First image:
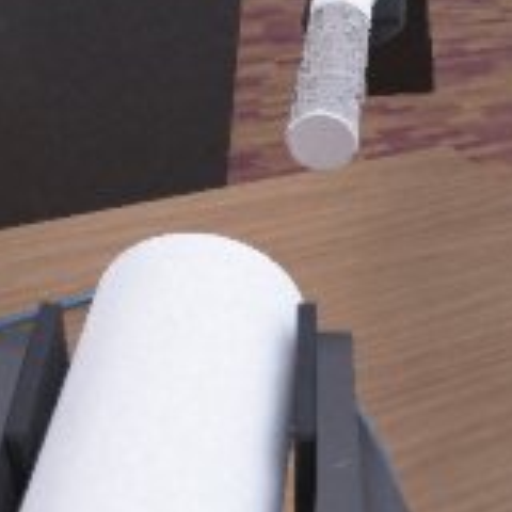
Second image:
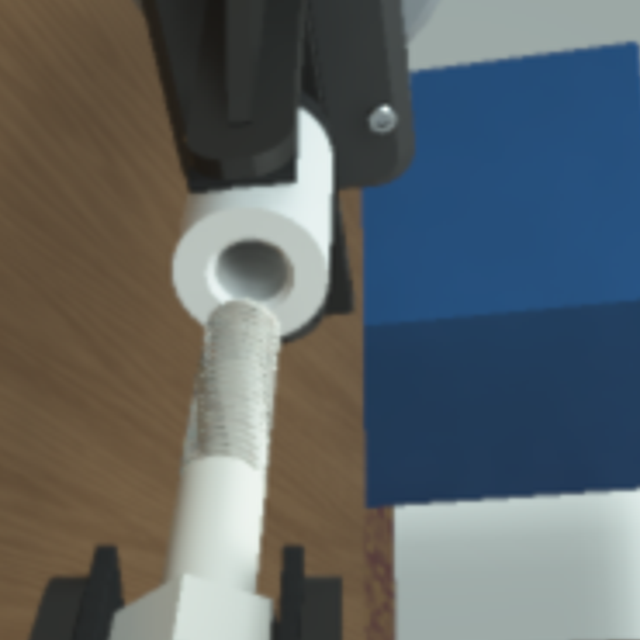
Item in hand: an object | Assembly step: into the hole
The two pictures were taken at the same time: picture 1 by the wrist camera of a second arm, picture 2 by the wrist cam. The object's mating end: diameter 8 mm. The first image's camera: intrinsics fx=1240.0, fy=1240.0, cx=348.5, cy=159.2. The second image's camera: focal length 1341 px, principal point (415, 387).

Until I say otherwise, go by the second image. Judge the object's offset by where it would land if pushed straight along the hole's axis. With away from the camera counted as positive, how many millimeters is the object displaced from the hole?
-9.5 mm

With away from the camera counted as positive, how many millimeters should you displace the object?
9.5 mm

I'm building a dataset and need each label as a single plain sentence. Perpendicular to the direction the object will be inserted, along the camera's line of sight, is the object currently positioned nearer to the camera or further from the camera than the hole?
It is positioned nearer to the camera.
